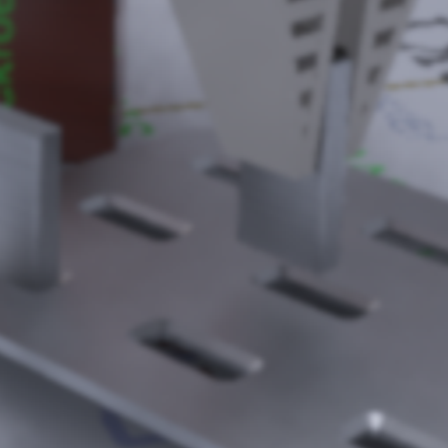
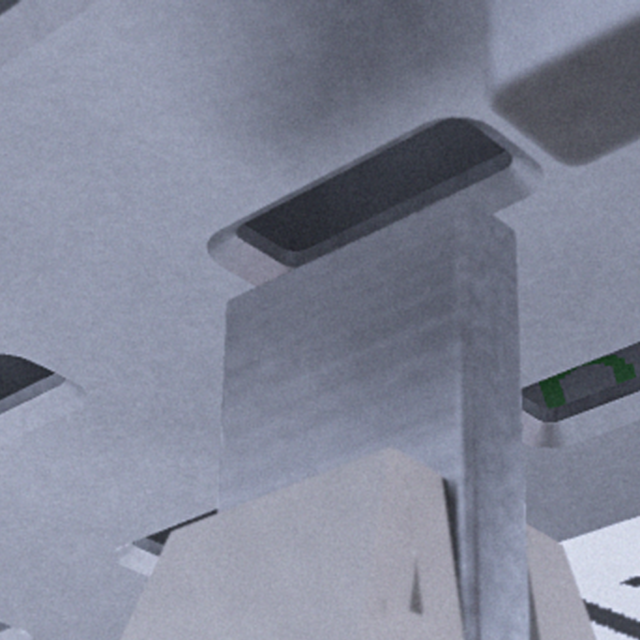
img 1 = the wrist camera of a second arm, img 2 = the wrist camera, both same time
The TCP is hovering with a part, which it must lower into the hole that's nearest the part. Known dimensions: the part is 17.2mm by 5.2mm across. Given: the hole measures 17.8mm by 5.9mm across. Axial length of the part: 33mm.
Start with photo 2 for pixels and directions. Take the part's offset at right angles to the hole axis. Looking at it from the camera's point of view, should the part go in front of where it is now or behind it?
behind
